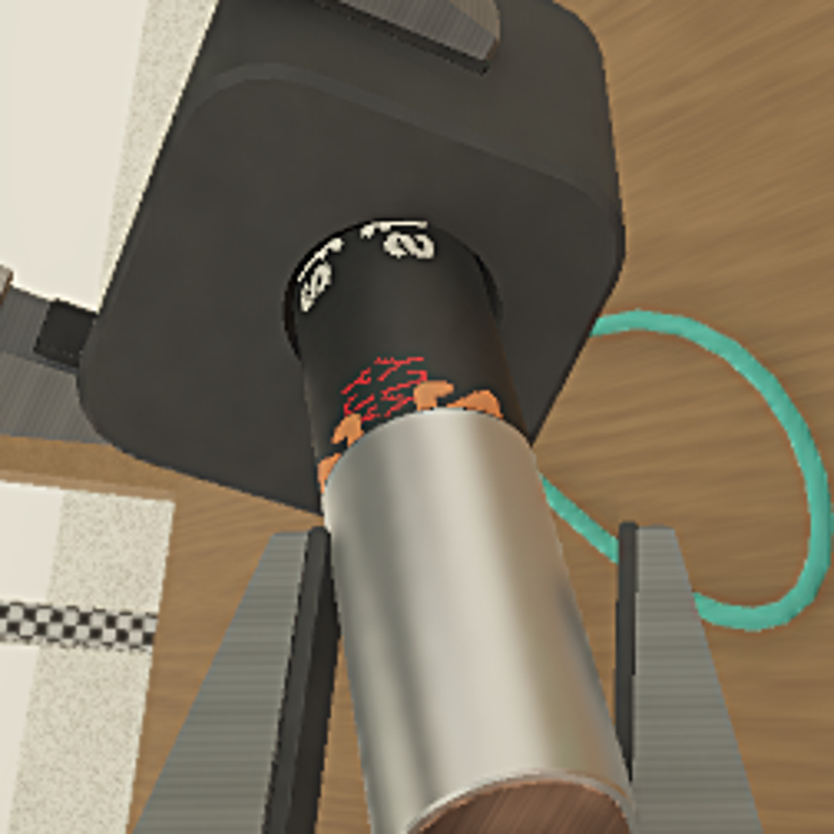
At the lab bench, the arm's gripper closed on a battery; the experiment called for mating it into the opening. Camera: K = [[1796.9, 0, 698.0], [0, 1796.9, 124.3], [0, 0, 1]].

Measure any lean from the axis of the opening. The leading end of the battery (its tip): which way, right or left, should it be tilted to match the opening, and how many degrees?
Right, 11°
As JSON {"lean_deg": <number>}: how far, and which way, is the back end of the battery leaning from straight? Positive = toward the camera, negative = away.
{"lean_deg": -6}
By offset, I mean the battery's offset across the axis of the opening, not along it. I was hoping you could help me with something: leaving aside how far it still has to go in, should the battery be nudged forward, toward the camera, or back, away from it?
back
